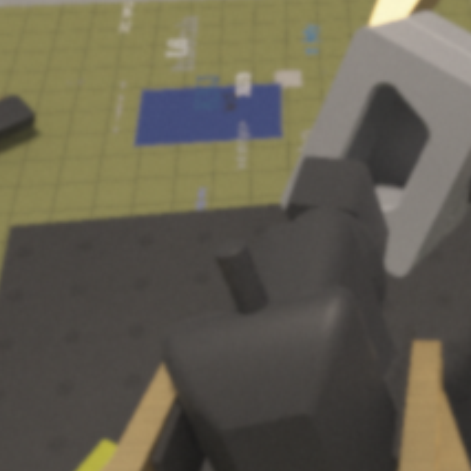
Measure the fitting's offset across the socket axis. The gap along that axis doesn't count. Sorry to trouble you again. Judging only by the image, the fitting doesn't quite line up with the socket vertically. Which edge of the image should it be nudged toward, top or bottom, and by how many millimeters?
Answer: Top, 4.2 mm
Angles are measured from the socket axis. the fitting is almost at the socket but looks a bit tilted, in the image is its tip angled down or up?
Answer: its tip is angled up.
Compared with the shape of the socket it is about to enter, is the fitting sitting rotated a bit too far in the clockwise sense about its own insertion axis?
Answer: No
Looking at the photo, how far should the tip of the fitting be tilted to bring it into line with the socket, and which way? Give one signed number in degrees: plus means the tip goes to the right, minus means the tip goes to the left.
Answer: 15°
